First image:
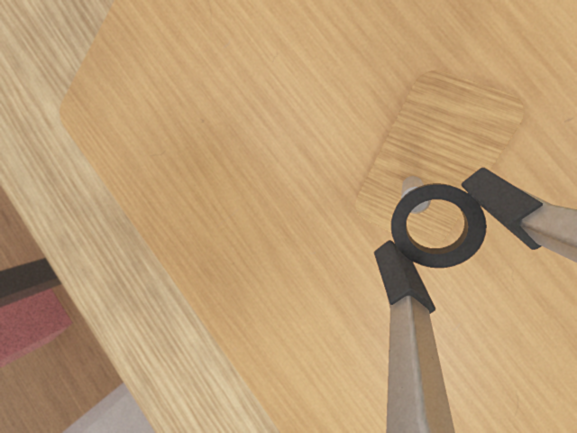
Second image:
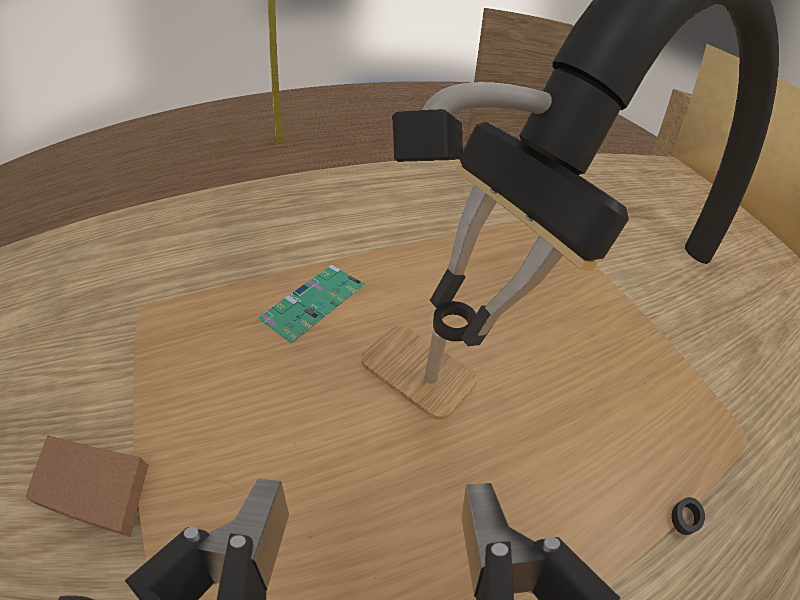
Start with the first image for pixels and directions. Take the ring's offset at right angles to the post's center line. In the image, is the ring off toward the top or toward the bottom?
Bottom
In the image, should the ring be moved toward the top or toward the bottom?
Top
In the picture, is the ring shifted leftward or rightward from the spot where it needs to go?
It's shifted rightward.
